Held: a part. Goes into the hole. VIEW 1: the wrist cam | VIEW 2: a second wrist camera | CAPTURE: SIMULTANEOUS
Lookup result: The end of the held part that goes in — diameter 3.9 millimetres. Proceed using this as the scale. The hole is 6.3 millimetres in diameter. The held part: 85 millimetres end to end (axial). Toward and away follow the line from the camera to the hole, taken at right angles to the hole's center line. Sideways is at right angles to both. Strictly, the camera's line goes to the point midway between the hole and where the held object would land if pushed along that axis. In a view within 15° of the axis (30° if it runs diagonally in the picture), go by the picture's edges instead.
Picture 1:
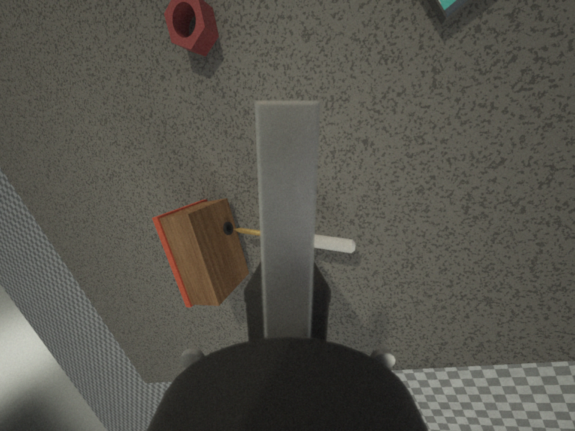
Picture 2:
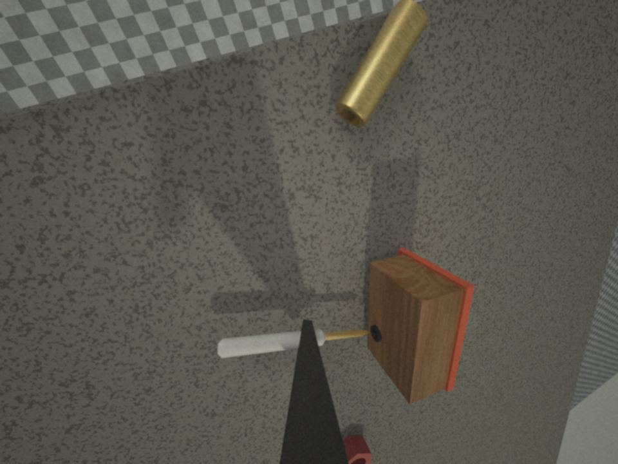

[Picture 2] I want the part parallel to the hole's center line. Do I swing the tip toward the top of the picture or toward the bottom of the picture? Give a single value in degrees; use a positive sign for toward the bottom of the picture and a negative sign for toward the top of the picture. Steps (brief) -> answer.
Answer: Tip at (369, 331)
50 mm back along its center line: (289, 340)
If it were straight, that would be at (289, 358)
The difference has a component of 16.2 px toward the top of the picture
At about 2.06 px/mm, that's 16.2 / 2.06 = 7.9 mm
Its rear end leans asin(7.9 / 50) = 9° that way, so its tip points toward the bottom of the picture
=> -9
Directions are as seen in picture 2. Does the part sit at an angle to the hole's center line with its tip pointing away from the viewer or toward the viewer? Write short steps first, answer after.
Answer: If it were straight, the part would be seen about 66° from end-on
It's seen about 56° from end-on
Its rear end leans 66 - 56 = 10° toward the viewer, so its tip points away from the viewer
=> away
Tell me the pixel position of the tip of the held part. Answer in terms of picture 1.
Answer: (233, 229)
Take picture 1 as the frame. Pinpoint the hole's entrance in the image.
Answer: (229, 228)
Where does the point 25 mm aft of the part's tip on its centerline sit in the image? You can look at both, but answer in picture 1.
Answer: (265, 233)
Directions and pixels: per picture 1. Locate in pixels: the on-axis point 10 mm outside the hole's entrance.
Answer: (240, 227)
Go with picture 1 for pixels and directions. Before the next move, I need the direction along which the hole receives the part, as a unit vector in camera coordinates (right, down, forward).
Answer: [-0.92, 0.11, 0.38]
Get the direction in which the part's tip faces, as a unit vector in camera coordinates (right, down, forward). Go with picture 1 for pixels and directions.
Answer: [-0.94, -0.11, 0.31]
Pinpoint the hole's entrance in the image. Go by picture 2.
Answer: (374, 334)
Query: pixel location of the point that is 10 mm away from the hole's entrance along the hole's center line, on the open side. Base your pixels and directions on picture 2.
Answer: (359, 339)
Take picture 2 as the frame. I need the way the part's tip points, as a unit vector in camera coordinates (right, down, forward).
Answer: [0.93, 0.05, 0.36]
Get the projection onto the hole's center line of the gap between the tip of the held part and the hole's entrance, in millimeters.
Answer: 2.5 mm
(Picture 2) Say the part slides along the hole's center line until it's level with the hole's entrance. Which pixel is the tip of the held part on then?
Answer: (373, 330)
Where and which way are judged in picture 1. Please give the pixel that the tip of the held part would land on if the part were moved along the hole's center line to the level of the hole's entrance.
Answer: (231, 229)
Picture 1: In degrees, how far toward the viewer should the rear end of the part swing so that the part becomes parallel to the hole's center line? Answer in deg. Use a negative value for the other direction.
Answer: 4
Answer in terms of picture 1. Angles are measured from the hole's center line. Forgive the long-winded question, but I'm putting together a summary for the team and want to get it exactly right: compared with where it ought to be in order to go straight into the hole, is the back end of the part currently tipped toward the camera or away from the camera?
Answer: Away
